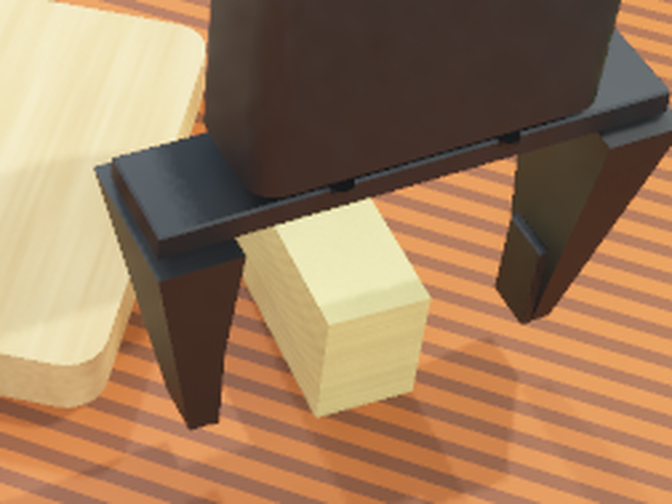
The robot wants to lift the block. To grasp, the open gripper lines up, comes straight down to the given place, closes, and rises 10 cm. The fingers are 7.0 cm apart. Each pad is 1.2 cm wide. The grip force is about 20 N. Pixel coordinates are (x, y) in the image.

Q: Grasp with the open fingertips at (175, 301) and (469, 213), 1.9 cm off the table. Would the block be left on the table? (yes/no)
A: no
